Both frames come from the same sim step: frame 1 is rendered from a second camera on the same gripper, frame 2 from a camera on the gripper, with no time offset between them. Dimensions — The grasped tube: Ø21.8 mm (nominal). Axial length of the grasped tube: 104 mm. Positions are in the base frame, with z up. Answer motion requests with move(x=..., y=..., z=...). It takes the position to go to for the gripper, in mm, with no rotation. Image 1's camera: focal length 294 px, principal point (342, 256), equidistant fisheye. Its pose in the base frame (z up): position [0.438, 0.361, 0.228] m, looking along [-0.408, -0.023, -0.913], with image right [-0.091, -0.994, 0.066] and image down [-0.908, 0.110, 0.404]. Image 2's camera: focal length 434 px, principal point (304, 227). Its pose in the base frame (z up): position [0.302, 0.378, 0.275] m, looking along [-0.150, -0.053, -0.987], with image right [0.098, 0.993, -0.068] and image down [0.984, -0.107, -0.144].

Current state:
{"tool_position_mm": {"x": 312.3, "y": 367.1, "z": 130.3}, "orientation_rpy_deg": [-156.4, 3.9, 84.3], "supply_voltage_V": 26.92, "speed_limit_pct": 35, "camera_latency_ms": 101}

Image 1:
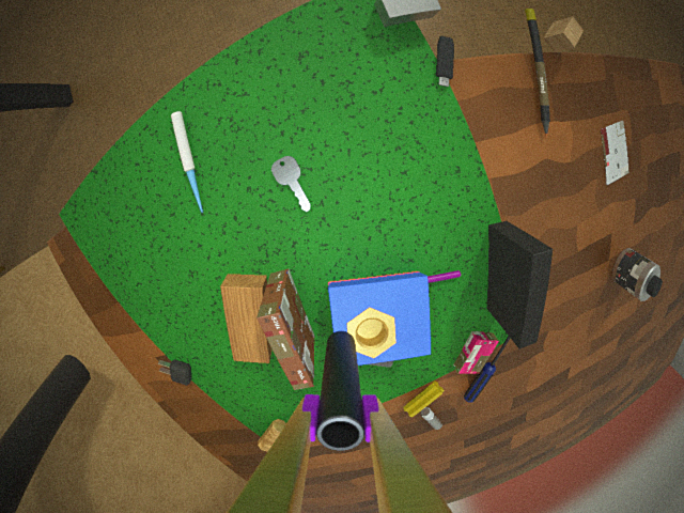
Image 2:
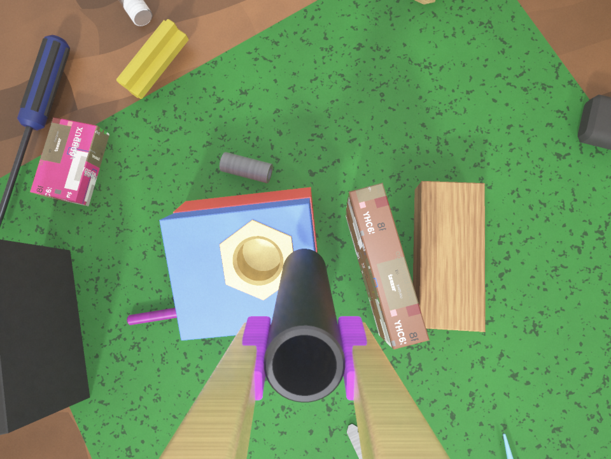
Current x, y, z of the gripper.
{"x": 312.3, "y": 367.1, "z": 130.3}

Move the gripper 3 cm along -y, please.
move(x=312.3, y=337.1, z=130.3)

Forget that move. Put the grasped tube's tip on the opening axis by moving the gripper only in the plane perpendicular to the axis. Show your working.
Now at {"x": 312.3, "y": 367.1, "z": 130.3}
Move by {"x": -1.9, "y": -26.1, "z": 0.7}
x: 312.3 - 1.9 = 310.4
y: 367.1 - 26.1 = 341.0
z: 130.3 + 0.7 = 131.0
=> move(x=310.4, y=341.0, z=131.0)
